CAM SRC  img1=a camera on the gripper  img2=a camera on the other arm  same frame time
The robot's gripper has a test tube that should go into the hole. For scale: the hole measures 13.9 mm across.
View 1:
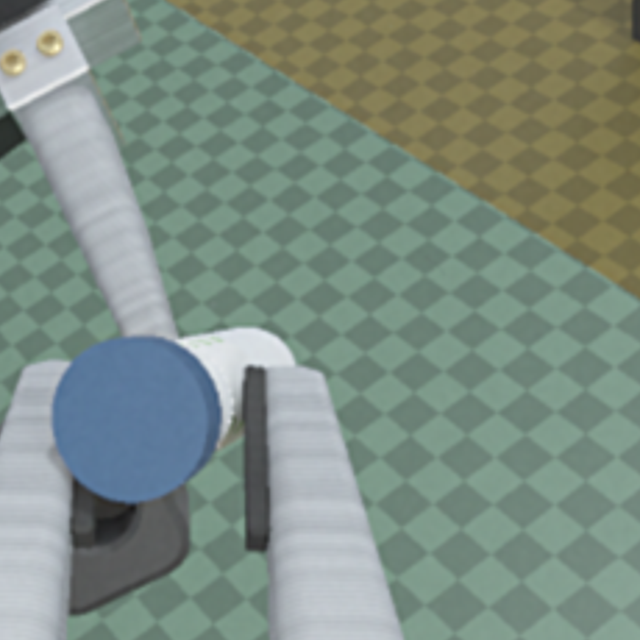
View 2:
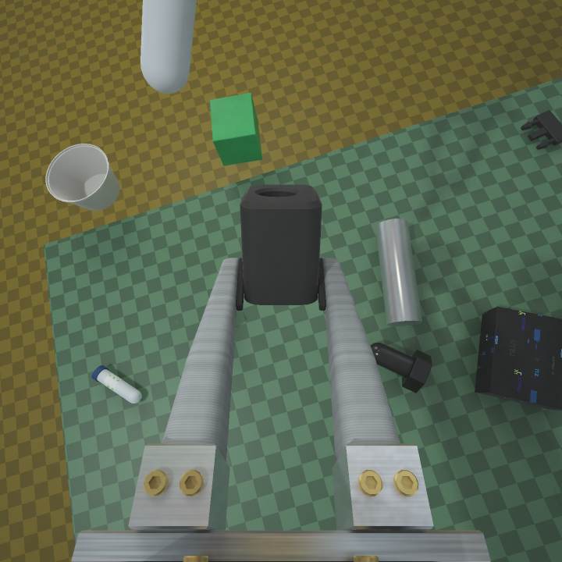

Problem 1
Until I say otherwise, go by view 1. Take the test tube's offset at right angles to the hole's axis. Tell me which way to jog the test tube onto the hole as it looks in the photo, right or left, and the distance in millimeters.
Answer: Left, 24 millimeters
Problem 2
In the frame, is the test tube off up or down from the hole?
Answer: up
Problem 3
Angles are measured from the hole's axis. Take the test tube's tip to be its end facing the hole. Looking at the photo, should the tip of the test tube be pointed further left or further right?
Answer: It should be pointed further left.
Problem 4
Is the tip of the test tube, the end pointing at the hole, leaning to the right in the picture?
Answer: Yes
